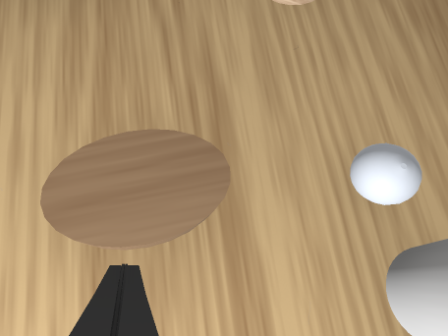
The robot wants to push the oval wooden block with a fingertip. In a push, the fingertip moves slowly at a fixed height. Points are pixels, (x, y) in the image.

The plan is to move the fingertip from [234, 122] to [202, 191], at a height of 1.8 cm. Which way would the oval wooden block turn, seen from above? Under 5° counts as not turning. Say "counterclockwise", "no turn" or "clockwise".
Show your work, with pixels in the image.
In the image, it goes mostly down.
The center of mass is at [138, 190].
The push's line passes right of the center of mass.
Pushing down, right of the center of mass, turns it clockwise.
Answer: clockwise
